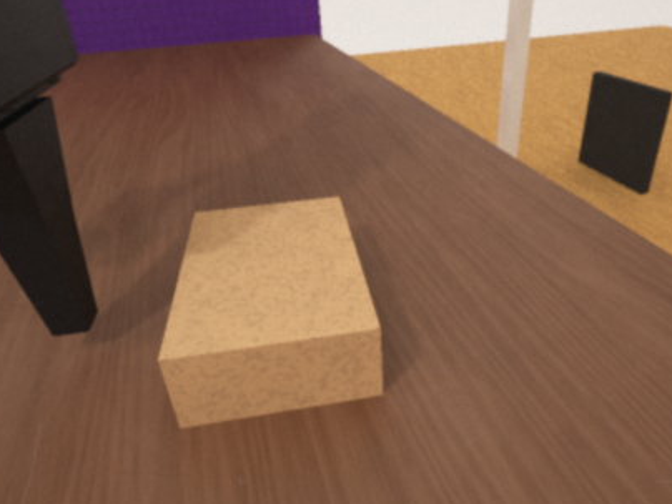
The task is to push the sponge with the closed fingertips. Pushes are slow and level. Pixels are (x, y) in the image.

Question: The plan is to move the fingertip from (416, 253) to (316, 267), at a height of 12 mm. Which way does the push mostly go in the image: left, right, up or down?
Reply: left

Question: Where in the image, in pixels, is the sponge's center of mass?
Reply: (275, 290)

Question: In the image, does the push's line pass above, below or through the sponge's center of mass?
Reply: Above it

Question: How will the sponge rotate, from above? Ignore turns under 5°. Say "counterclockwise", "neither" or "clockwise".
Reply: counterclockwise
